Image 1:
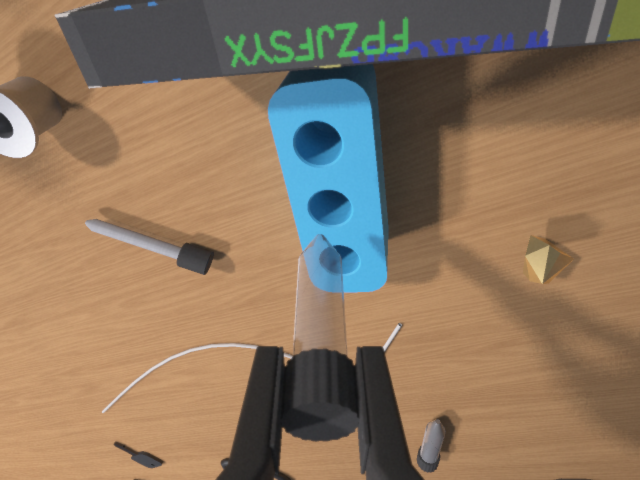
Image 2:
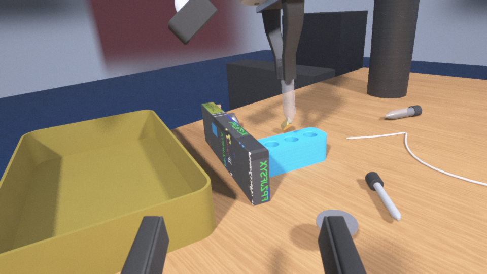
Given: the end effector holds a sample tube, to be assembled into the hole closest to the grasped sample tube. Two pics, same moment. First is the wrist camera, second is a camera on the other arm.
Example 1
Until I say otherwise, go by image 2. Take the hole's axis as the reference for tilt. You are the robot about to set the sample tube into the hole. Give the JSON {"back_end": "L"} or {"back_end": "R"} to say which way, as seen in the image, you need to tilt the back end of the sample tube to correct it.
{"back_end": "R"}

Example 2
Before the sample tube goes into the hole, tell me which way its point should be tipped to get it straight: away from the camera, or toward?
Away

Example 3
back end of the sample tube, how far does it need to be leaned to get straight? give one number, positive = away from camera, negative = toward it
-8°

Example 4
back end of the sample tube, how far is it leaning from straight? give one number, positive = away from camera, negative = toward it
+8°

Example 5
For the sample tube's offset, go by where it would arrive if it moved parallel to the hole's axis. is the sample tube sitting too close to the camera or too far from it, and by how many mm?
too close to the camera, 1 mm

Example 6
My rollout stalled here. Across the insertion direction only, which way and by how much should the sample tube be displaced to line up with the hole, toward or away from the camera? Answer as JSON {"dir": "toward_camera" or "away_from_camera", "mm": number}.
{"dir": "away_from_camera", "mm": 1}

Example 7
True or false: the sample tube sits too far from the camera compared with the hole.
False

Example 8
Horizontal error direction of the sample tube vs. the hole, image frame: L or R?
L
